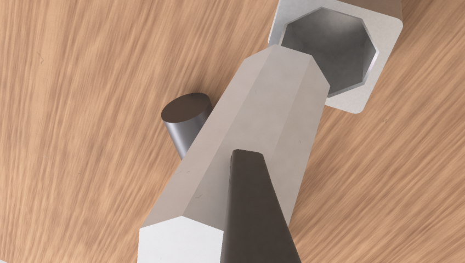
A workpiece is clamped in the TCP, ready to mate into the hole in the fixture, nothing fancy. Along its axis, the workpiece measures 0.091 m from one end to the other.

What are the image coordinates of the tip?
(282, 87)
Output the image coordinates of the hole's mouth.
(325, 55)
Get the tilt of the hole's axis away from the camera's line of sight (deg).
30°
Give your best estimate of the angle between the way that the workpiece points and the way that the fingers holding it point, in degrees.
18°
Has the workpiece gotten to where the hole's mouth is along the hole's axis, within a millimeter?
no
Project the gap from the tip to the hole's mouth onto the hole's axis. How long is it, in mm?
12 mm
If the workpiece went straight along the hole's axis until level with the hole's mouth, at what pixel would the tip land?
(287, 71)
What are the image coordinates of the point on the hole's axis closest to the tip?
(322, 71)
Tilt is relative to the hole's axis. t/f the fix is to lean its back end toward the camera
false
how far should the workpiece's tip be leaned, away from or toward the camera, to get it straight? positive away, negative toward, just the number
-2°
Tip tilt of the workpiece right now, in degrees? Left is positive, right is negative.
-4°
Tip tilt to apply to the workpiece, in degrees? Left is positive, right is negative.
+4°
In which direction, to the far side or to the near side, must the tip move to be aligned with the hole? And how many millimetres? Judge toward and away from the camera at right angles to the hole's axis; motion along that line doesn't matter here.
near side, 11 mm
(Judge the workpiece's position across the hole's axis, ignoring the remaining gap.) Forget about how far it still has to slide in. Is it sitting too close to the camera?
No
